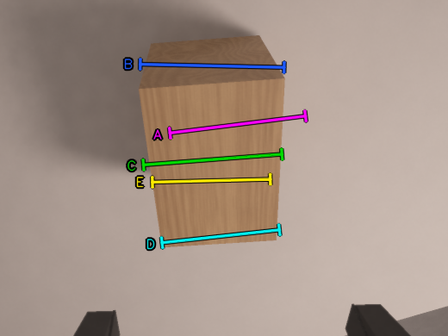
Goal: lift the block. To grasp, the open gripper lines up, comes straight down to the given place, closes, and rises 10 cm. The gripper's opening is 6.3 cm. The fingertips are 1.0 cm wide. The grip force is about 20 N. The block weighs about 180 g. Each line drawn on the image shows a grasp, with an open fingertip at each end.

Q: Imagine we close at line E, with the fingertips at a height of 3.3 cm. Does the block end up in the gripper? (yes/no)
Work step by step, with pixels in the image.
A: Open fingertips: (152, 182) and (270, 179)
Way in: clear.
The fingers overlap it by 3.5 cm from their tips.
Width at the pads: 5.5 cm
Once gripped, the pads press on it head-on.
Weight: about 180 g
Center of mass: (211, 138), 2.5 cm horizontally from the middle of where it's gripped
The pads can hold that.
Answer: yes
